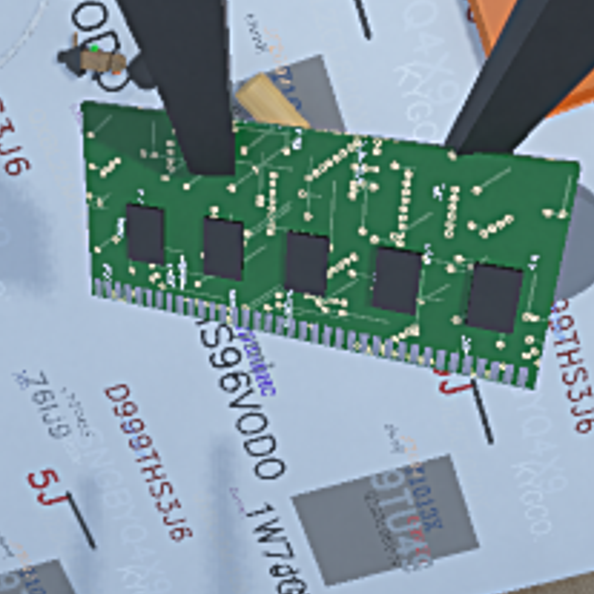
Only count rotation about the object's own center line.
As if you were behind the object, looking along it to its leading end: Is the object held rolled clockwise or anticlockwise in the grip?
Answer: clockwise
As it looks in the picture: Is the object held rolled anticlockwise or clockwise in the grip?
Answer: clockwise
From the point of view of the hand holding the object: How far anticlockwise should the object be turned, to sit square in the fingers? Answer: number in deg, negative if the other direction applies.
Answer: +14
